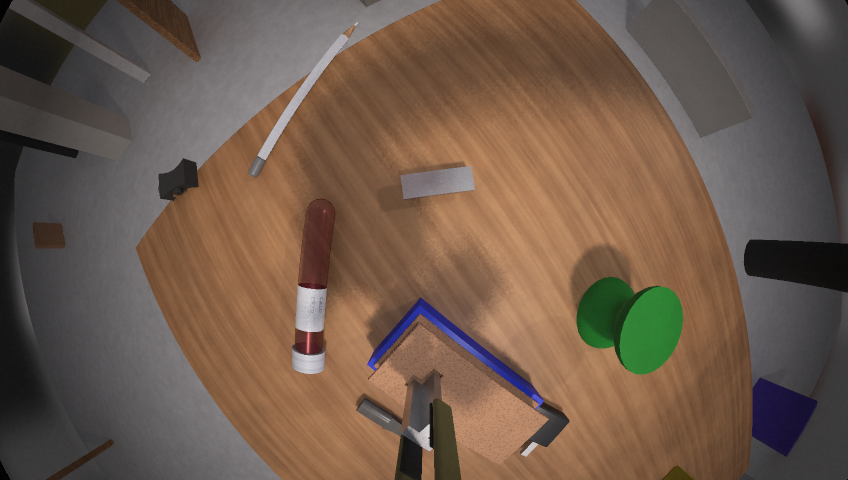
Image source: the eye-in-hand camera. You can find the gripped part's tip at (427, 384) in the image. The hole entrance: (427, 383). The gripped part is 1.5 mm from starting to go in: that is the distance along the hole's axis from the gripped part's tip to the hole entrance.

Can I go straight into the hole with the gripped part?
Yes. It's lined up and straight, so slide it straight in.
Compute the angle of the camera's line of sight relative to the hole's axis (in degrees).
27.0°
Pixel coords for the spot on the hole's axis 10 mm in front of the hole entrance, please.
(427, 391)
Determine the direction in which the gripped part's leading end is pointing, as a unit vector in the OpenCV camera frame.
[0.00, 0.00, 1.00]
